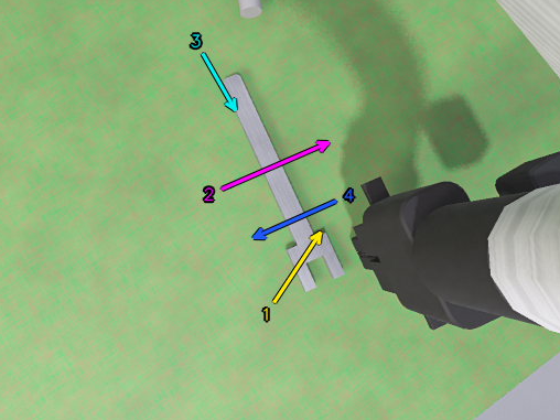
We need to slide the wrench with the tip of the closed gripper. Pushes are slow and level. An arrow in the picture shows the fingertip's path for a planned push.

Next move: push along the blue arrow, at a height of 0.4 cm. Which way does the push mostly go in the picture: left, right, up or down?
left

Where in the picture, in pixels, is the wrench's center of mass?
[280, 186]

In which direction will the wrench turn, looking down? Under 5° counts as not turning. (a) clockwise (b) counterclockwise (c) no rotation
a
